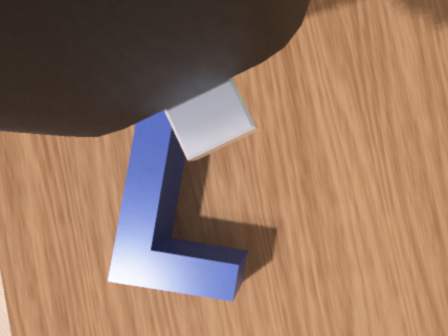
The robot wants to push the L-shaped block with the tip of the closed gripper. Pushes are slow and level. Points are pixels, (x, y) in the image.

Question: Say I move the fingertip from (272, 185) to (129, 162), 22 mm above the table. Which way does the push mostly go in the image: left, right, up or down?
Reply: left

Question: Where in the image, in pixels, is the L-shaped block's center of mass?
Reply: (168, 205)

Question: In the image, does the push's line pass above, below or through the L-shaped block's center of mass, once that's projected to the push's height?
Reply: Above it

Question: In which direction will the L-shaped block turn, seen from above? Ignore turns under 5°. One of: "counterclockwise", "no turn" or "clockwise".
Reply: counterclockwise
